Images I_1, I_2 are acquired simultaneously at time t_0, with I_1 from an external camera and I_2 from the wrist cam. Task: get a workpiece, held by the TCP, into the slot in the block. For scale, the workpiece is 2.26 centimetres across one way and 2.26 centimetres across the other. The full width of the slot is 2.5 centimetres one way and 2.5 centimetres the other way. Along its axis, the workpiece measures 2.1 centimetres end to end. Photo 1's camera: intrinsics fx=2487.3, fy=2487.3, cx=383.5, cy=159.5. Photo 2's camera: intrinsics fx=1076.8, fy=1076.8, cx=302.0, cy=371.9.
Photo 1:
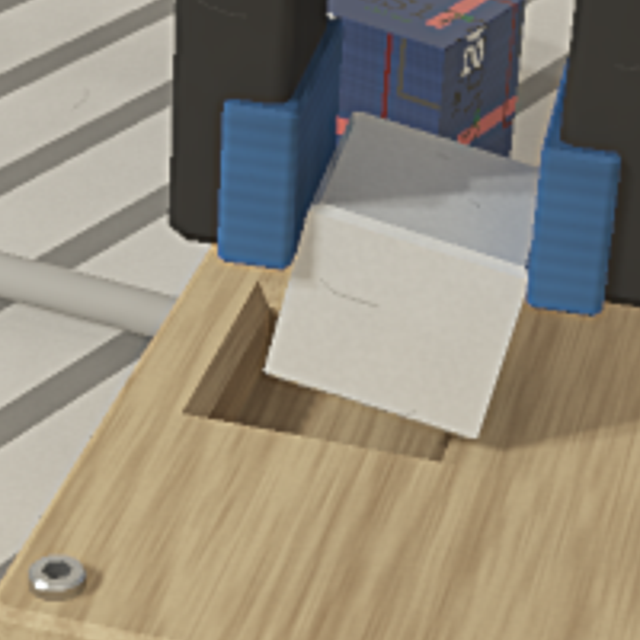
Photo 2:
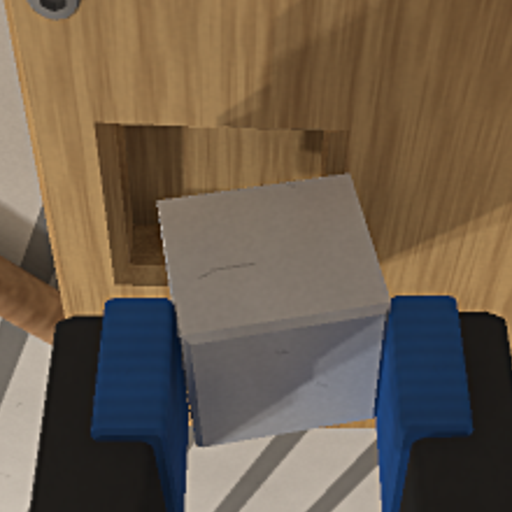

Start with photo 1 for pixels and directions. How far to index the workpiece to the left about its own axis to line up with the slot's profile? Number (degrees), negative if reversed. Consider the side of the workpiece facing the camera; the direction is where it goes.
+3.0
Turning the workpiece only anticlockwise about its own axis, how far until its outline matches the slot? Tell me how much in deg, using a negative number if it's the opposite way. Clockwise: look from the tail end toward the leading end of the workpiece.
-3.0
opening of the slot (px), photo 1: (351, 367)
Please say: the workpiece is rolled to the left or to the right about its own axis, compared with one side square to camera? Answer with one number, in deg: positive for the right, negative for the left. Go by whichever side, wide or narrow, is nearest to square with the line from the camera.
-1.1
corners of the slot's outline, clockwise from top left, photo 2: (113, 135), (330, 143), (315, 280), (128, 276)
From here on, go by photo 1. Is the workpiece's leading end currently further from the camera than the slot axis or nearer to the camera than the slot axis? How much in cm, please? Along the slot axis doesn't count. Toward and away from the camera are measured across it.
nearer, 0.26 cm
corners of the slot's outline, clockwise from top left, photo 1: (270, 291), (488, 330), (441, 451), (205, 406)
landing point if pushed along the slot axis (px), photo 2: (255, 225)
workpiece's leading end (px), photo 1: (387, 354)
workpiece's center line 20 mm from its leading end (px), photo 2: (287, 376)
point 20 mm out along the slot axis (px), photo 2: (218, 343)
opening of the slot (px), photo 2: (222, 214)
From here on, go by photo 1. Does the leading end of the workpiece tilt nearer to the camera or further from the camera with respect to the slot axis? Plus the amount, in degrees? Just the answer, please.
further, 1.6 degrees
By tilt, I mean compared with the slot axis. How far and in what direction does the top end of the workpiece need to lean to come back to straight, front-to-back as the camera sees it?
1.6° away from the camera
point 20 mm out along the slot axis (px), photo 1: (363, 202)
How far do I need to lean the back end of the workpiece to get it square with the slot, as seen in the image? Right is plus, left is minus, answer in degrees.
-10.5°
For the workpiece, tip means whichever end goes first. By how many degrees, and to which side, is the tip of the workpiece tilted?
10.5° to the left
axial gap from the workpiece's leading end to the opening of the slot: 0.36 cm
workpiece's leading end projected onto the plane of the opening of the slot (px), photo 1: (385, 383)
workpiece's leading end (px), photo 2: (255, 246)
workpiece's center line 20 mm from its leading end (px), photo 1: (436, 195)
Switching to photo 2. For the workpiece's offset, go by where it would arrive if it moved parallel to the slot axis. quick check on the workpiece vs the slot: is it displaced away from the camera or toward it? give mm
away from the camera, 1.9 mm
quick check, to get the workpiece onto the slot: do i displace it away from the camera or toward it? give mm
toward the camera, 1.9 mm
